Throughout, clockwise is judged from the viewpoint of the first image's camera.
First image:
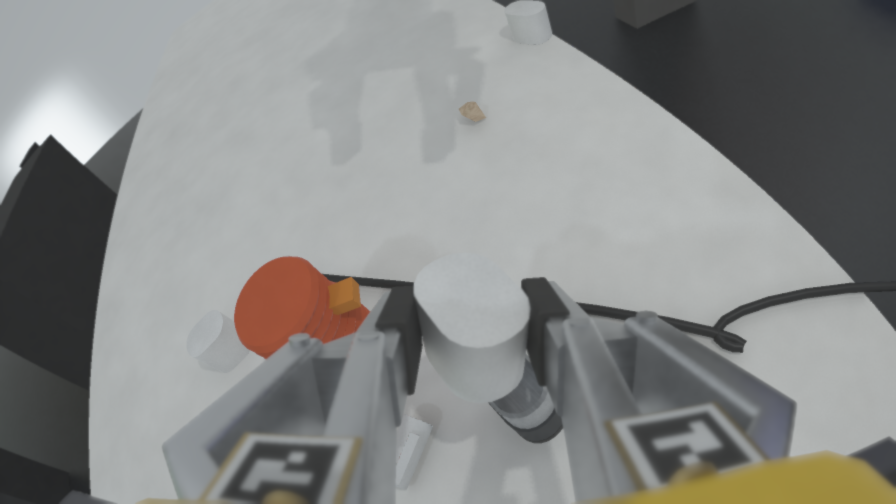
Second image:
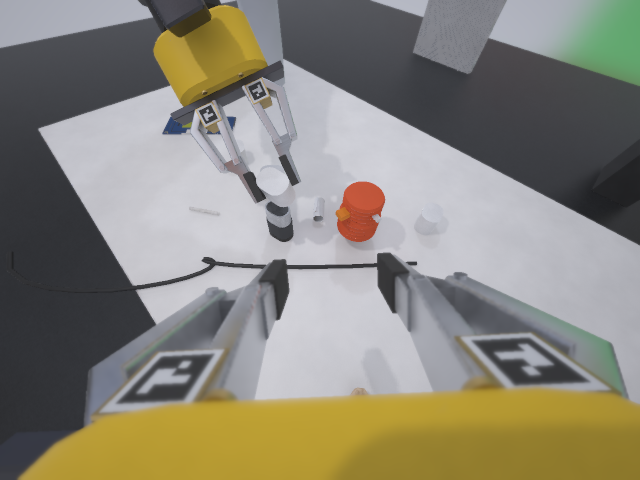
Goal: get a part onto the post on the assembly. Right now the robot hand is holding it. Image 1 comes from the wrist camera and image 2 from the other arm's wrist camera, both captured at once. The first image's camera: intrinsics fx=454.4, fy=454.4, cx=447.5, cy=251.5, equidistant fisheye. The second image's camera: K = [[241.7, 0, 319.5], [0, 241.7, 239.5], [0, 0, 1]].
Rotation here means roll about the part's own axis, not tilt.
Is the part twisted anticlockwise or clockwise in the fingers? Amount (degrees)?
30.0 deg anticlockwise
